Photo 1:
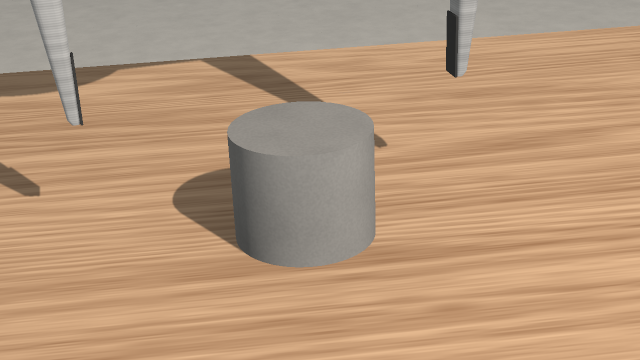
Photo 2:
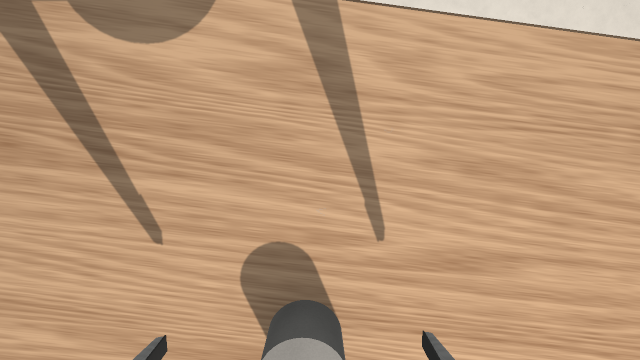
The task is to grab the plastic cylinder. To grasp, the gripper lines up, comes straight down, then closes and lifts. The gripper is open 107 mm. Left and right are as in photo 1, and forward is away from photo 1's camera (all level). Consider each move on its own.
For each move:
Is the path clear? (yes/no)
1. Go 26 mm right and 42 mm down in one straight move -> no
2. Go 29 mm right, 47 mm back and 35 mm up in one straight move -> yes
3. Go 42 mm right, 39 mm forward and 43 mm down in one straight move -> no
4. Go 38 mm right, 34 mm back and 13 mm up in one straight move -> yes
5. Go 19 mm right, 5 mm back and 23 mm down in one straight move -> yes
